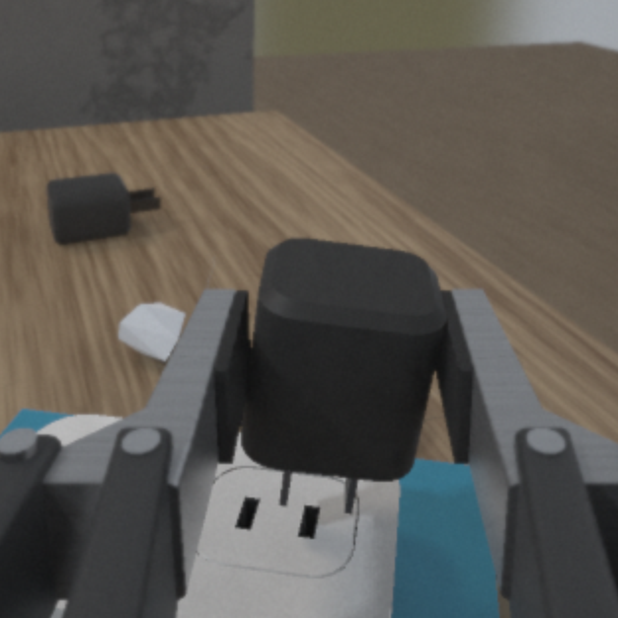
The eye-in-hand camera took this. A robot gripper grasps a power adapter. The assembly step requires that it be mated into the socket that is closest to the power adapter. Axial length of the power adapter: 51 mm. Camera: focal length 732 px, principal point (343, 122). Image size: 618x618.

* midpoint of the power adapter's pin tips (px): (315, 498)
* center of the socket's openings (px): (278, 517)
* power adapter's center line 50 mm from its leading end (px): (353, 279)
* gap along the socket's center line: 6.8 mm
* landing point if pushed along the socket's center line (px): (314, 525)
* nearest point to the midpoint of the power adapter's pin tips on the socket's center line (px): (279, 489)
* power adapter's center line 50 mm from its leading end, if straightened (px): (326, 269)
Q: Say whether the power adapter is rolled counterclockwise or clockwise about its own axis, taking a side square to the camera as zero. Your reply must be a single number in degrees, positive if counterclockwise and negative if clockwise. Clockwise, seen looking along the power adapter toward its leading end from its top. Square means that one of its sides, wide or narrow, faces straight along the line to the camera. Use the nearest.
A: 5.5
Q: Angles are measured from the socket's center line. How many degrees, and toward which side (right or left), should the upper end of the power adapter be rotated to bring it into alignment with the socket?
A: 5.5° to the left
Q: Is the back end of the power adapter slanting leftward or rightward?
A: It slants rightward.
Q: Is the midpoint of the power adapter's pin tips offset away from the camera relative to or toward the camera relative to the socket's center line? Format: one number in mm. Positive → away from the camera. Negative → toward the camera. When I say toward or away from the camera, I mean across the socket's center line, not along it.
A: -2.0
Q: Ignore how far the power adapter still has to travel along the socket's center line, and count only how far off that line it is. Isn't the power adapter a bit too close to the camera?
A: Yes
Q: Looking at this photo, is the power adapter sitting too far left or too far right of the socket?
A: It's sitting too far right.
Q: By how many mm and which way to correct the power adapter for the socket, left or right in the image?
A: 7.4 mm left
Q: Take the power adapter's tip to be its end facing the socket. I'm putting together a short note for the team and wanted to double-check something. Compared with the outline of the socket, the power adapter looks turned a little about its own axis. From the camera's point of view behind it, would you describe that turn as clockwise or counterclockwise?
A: Counterclockwise
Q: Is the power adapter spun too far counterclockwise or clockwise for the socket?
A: Counterclockwise
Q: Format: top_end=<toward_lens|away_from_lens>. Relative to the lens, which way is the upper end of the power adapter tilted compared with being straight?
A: top_end=toward_lens
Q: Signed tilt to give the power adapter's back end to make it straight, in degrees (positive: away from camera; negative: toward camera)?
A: +2.9°
